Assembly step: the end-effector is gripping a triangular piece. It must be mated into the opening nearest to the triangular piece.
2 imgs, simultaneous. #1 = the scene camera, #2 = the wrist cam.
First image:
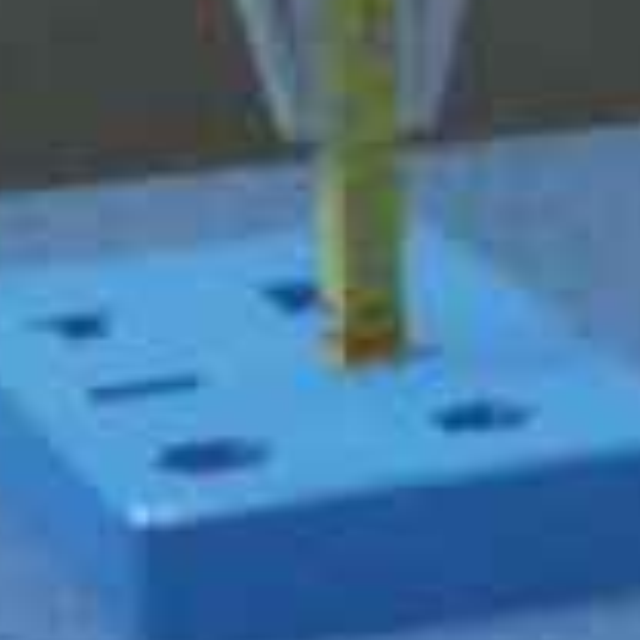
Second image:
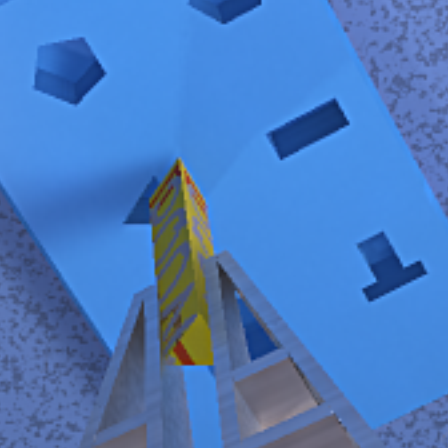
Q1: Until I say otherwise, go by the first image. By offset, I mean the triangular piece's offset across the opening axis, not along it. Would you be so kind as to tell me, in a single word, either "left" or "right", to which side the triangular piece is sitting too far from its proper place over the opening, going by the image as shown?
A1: left
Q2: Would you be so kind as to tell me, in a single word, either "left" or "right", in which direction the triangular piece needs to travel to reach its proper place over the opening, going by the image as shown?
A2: right
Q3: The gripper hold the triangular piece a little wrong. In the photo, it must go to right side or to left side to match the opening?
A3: Right side
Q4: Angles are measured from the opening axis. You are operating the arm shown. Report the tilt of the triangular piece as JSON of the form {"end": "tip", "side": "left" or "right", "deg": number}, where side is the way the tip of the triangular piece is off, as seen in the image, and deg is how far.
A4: {"end": "tip", "side": "left", "deg": 2}
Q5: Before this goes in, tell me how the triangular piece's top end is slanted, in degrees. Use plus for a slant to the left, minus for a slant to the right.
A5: -2°
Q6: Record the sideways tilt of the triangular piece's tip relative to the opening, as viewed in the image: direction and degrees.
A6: Left, 2°
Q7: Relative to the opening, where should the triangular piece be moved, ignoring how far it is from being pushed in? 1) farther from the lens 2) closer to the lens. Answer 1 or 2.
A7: 1
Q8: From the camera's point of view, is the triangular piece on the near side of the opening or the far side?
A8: The near side.
